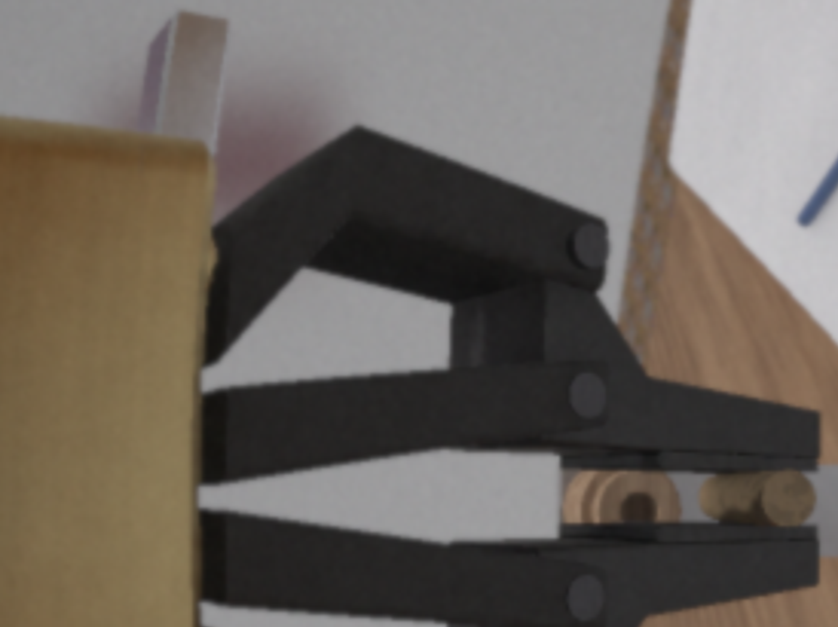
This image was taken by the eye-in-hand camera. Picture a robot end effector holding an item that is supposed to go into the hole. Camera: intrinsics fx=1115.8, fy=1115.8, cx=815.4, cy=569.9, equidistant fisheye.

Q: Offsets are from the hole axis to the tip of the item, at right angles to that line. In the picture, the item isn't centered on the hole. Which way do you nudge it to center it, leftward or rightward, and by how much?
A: Leftward, 3.6 mm

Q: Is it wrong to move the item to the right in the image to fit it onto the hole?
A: Yes

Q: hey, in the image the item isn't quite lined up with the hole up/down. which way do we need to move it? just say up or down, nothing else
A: down
